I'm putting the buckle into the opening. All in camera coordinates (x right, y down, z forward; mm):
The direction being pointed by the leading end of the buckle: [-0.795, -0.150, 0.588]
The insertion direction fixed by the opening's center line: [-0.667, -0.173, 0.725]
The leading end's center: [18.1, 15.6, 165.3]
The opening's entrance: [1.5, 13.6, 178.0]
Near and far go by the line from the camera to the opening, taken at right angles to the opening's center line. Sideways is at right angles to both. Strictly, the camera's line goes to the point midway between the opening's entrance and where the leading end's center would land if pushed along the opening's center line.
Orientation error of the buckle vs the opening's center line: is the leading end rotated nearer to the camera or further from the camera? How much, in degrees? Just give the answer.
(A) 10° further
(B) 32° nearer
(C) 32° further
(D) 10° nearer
D
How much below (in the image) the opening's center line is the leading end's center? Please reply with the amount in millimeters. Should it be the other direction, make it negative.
-2.6
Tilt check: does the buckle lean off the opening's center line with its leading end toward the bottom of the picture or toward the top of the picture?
down
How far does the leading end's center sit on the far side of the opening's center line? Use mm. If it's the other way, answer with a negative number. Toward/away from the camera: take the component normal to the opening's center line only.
+3.0
